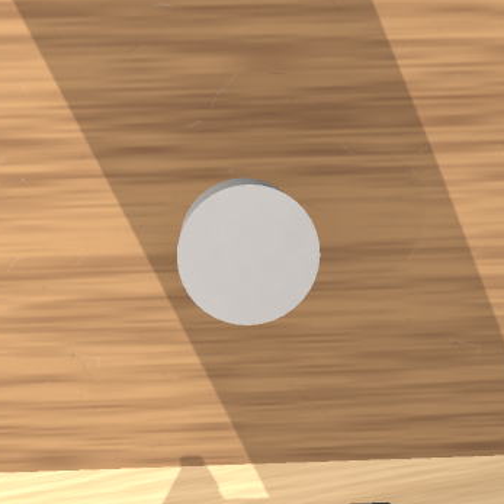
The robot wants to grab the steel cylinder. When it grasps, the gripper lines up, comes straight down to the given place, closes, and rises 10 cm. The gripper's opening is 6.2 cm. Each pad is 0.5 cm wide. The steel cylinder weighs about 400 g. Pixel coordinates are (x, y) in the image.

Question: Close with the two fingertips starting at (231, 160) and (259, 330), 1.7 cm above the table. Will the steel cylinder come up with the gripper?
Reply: Yes.
